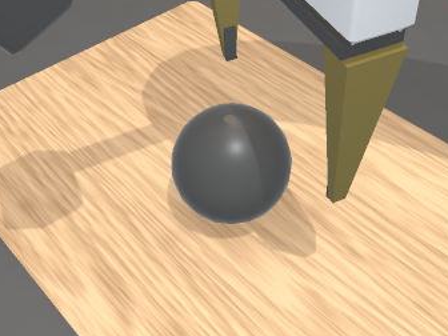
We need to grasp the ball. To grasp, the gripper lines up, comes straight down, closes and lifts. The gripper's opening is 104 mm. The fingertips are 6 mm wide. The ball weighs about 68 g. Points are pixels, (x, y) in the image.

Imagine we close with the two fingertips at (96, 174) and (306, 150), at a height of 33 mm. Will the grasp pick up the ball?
Yes.
